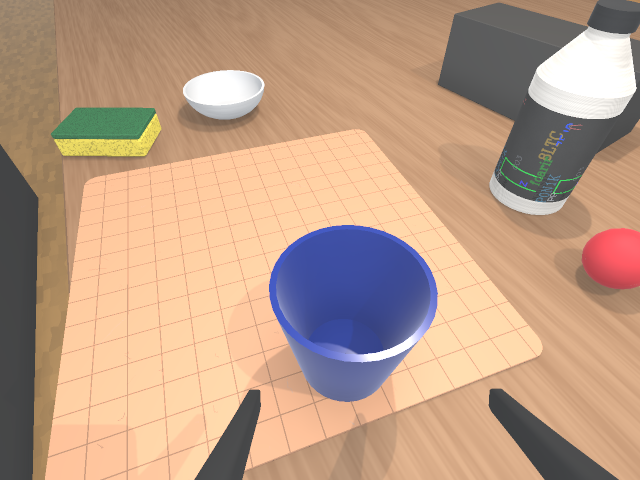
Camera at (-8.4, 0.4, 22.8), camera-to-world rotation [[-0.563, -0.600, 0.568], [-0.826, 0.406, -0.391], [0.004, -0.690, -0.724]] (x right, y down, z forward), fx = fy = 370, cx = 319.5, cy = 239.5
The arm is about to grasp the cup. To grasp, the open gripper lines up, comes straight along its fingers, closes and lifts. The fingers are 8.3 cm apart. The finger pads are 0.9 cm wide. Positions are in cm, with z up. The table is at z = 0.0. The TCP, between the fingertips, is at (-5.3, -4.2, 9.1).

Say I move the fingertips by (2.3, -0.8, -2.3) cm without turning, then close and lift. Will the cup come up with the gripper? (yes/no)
no
